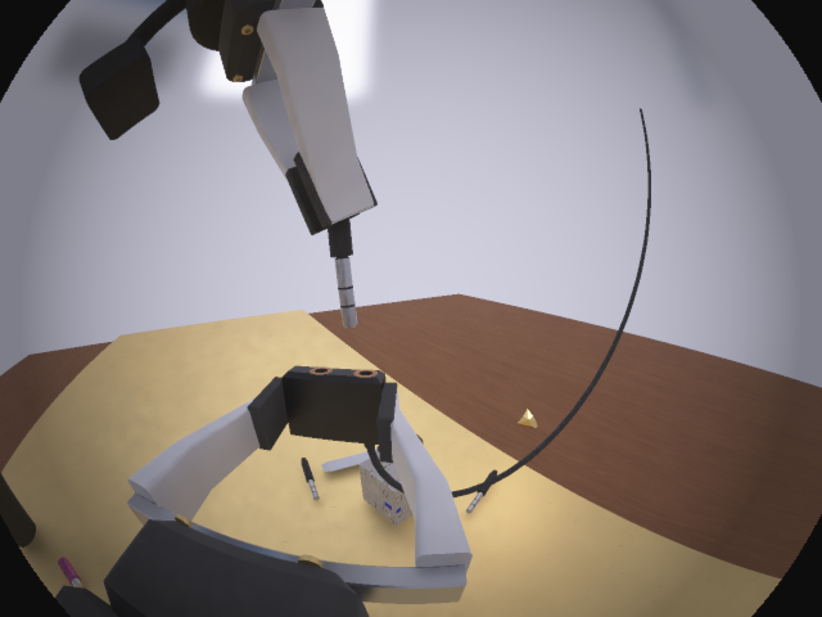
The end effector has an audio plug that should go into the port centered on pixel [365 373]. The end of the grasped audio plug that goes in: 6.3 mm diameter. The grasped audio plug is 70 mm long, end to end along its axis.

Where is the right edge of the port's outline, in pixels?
(372, 373)
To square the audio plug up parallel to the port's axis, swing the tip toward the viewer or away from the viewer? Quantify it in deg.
Toward, 7°
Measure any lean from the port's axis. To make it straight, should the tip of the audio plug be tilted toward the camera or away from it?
The tip should be tilted 7° toward the camera.
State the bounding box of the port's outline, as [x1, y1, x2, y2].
[358, 370, 372, 375]
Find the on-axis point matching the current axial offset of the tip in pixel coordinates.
(364, 324)
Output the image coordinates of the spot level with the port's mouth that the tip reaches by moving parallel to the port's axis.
(352, 377)
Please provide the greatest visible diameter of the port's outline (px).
14 px
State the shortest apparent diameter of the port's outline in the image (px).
5 px
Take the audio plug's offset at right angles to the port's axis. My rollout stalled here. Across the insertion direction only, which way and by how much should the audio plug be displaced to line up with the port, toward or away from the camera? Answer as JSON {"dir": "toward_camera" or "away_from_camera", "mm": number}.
{"dir": "away_from_camera", "mm": 5.0}
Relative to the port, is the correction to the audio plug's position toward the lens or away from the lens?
Away from the lens
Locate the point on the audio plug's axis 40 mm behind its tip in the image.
(339, 231)
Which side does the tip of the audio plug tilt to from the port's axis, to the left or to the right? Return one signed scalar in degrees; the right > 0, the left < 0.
+6
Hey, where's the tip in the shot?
(350, 326)
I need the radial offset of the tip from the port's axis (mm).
7.7 mm
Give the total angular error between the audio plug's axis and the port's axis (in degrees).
9°
